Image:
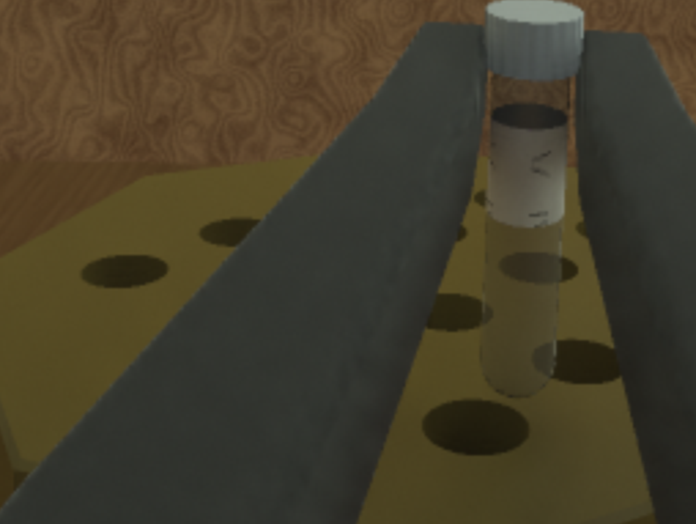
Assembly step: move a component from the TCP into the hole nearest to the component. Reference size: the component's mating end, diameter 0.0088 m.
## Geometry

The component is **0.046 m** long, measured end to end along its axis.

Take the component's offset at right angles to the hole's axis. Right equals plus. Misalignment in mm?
4.4 mm
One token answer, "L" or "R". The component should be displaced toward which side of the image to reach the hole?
L
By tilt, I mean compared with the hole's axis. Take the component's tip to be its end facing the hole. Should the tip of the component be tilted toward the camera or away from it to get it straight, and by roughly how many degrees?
Toward the camera, 4°
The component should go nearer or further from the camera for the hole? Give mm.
Nearer, 4.1 mm.
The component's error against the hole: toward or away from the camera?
Away
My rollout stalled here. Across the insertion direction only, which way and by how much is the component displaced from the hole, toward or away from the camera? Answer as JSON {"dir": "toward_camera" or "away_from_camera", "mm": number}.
{"dir": "away_from_camera", "mm": 4.1}
